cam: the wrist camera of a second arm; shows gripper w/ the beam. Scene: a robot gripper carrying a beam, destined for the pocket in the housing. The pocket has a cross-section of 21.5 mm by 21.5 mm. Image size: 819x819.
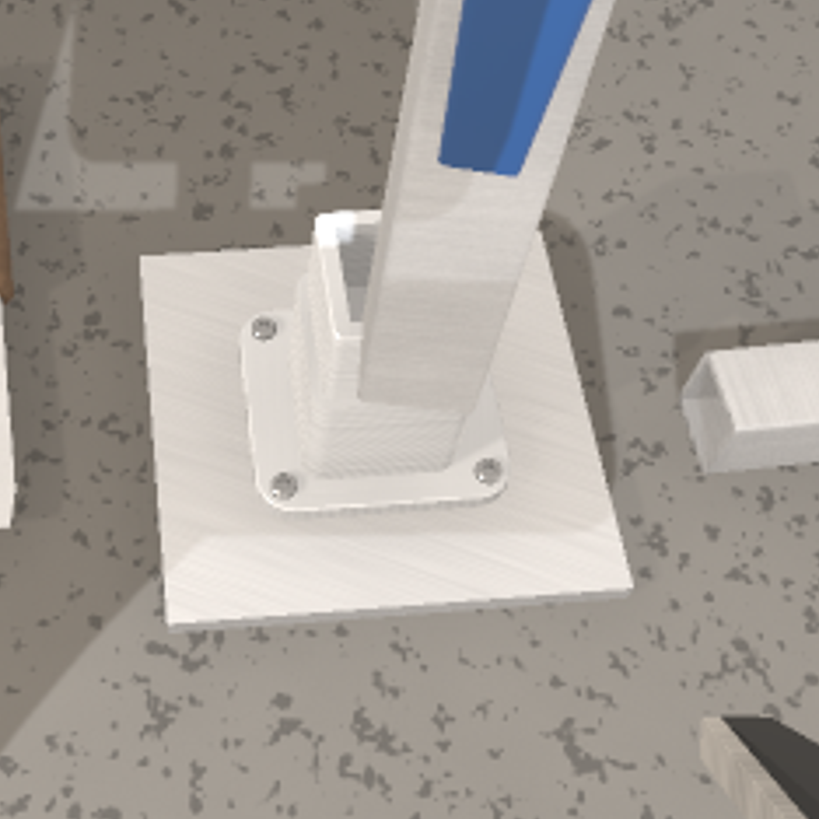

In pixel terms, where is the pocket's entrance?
[401, 269]

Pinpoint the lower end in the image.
[418, 359]

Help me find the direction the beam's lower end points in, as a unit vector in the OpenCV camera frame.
[0.00, 0.51, 0.86]

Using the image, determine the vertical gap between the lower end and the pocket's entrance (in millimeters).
1.0

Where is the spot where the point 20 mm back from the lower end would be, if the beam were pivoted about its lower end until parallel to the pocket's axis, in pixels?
[436, 291]

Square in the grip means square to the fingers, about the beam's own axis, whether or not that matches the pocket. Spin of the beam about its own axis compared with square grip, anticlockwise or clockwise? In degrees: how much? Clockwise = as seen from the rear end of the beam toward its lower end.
5 degrees anticlockwise

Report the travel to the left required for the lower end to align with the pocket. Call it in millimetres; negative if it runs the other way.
6.7

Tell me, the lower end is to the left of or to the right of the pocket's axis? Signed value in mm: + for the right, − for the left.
6.7

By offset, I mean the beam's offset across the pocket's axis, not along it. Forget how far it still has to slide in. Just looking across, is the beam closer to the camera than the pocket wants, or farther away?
closer

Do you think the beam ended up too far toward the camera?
Yes

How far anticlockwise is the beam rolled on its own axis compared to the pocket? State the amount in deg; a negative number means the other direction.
-12

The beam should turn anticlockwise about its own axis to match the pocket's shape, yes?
Yes

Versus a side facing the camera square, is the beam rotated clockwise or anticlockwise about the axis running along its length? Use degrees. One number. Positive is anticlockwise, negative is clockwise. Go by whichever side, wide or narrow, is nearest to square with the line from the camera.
10
